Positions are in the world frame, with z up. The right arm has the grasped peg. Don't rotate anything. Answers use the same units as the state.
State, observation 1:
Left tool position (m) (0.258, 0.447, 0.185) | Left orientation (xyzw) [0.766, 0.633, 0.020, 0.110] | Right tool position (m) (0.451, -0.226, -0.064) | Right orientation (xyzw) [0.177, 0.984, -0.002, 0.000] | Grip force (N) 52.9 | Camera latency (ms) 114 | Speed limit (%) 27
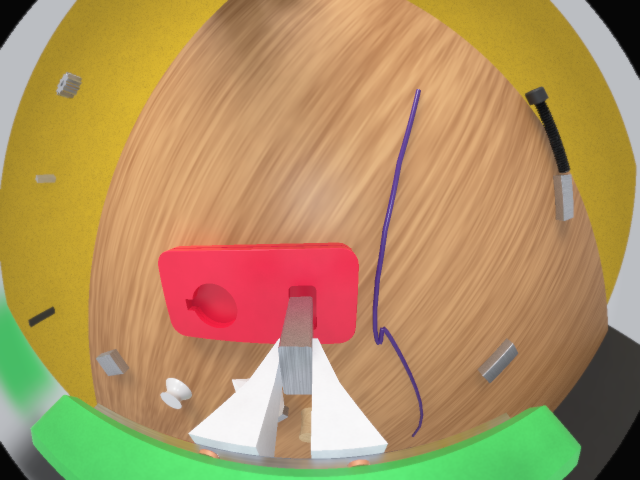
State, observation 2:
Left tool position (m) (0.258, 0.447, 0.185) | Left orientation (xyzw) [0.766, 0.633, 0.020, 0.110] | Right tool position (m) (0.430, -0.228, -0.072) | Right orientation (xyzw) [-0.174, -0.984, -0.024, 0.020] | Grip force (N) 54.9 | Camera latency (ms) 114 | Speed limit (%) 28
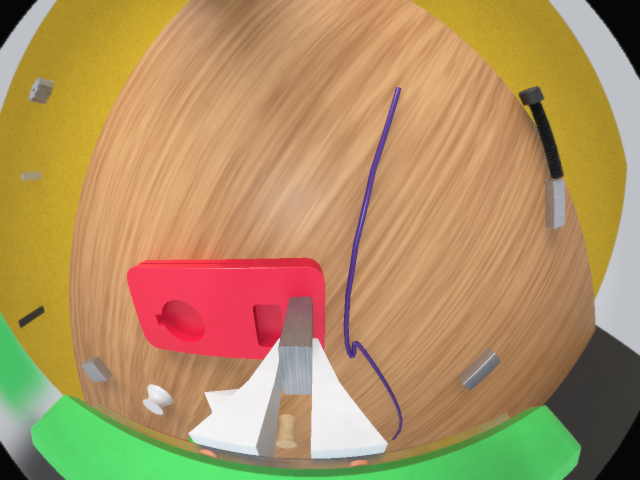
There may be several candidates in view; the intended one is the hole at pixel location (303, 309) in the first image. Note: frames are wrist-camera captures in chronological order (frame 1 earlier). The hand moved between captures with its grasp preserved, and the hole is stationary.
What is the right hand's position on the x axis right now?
0.430 m

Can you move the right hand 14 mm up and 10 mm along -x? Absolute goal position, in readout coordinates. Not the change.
(0.420, -0.228, -0.058)

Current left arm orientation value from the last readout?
[0.766, 0.633, 0.020, 0.110]

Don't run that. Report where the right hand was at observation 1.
(0.451, -0.226, -0.064)
